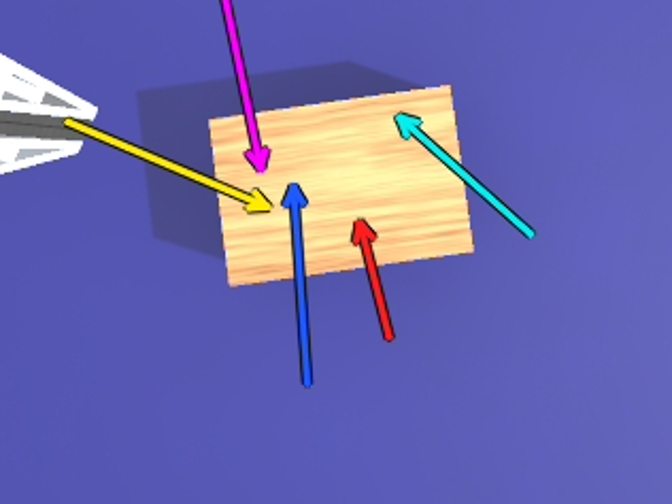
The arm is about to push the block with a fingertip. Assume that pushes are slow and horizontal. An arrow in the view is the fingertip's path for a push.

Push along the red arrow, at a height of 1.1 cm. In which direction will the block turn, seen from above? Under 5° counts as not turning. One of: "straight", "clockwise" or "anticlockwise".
straight
